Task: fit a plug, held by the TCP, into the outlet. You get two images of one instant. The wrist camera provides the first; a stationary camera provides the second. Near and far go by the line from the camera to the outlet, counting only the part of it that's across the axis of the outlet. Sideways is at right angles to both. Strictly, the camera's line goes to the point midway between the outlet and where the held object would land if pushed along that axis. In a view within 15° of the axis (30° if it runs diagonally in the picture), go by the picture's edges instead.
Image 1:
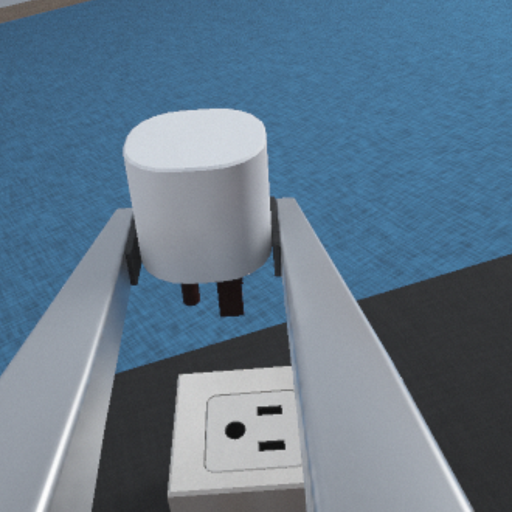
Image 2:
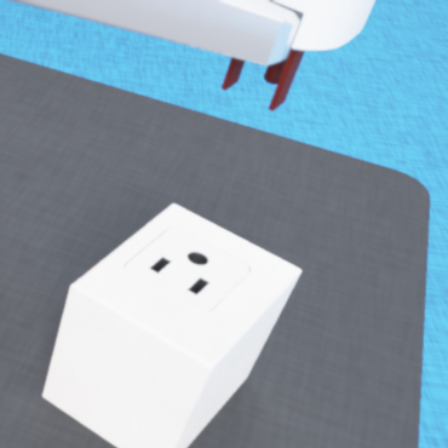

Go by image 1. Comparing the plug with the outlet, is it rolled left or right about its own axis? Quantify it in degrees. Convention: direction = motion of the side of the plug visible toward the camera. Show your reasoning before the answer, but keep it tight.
Across its tip, its midline runs from (183, 301) to (243, 298)
Matched to the outlet, that would run from (183, 301) to (243, 298)
So it's rolled about 0°
Answer: 0°
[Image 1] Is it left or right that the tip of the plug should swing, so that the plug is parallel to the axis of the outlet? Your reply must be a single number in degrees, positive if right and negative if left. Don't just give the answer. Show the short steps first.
Tip at (213, 300)
50 mm back along its center line: (195, 137)
If it were straight, that would be at (188, 137)
The difference has a component of 6.2 px right
At about 4.24 px/mm, that's 6.2 / 4.24 = 1.5 mm
Its rear end leans asin(1.5 / 50) = 2° that way, so its tip points left
Answer: 2
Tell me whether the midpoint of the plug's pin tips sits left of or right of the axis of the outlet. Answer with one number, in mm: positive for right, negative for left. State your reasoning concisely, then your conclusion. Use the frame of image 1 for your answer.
Tip at (213, 300), outlet at (254, 428)
Gap along the axis ≈ 53.3 mm
Pushed straight in, it lands at (233, 432)
Its miss has a component of 21.0 px left
Scale that way ≈ 3.22 px/mm
Offset = 21.0 / 3.22 = 6.5 mm
Answer: -6.5
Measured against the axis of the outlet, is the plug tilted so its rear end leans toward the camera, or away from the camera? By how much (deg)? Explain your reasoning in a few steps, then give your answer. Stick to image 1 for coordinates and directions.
Tip at (213, 300)
50 mm back along its center line: (195, 137)
If it were straight, that would be at (188, 137)
The difference has a component of 0.5 px toward the camera
At about 1.89 px/mm, that's 0.5 / 1.89 = 0.3 mm
Its rear end leans asin(0.3 / 50) = 0° that way
Answer: 0°
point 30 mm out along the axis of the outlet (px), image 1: (244, 358)
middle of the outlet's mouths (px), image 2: (188, 267)
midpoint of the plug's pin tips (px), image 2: (261, 89)
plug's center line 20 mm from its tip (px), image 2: (291, 9)
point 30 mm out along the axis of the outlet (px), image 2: (221, 180)
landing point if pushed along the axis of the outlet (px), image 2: (196, 256)
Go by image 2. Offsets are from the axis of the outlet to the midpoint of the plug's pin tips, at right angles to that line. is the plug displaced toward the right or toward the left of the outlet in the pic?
toward the right
